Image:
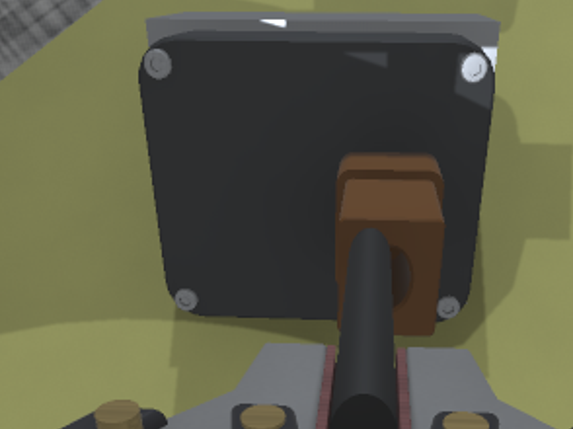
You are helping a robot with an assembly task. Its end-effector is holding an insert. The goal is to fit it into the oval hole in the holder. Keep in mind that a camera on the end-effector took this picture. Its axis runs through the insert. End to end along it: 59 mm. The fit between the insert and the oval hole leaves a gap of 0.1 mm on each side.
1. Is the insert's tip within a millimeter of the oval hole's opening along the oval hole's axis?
Yes
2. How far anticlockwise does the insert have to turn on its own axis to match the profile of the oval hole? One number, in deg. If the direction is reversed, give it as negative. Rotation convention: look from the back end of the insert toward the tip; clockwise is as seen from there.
0
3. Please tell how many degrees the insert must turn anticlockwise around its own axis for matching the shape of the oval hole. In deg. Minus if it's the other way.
0
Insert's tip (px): (369, 259)
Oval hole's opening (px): (388, 280)
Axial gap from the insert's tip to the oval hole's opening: 0.1 mm
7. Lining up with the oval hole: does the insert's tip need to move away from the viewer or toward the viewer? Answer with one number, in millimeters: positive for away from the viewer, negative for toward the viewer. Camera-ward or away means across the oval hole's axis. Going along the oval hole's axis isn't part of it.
4.2
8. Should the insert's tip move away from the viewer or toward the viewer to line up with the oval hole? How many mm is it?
Away, 4.2 mm
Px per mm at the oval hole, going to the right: 5.3
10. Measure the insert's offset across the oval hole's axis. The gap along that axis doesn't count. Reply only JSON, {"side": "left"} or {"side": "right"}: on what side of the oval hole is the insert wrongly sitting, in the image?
{"side": "left"}
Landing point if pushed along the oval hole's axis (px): (369, 259)
